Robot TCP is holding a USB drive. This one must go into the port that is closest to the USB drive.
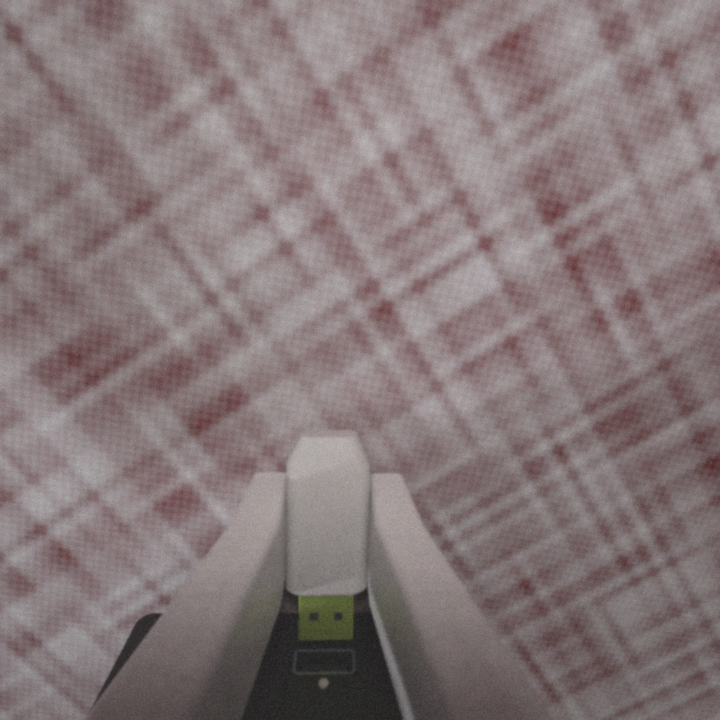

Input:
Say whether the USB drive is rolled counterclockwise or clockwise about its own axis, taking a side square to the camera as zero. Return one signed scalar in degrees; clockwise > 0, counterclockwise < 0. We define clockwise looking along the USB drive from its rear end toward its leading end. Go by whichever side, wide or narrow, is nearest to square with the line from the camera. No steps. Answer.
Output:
0
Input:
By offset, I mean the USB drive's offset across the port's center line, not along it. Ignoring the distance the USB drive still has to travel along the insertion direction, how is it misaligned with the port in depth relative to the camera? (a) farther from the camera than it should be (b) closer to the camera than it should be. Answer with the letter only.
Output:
a
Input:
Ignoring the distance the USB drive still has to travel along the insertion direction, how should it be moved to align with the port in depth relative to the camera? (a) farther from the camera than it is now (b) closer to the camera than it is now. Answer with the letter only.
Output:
b
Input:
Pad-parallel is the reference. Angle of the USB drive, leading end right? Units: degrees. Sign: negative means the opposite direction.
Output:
+1
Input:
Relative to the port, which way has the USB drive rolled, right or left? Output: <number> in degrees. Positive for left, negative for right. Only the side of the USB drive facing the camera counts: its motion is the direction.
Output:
-1
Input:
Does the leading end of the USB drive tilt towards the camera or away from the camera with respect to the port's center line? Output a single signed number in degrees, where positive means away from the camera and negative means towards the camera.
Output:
-10
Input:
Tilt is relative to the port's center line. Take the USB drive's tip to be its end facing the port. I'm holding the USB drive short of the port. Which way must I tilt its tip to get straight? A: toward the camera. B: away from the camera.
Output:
B
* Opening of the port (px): (324, 661)
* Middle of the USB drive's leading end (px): (325, 633)
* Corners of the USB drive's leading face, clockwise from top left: (299, 627), (352, 626), (352, 640), (298, 641)
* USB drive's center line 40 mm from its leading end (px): (328, 461)
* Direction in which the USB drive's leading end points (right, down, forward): [-0.02, 0.99, 0.10]
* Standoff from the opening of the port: 4 mm
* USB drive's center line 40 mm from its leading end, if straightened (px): (329, 475)
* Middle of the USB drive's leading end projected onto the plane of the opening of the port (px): (325, 648)
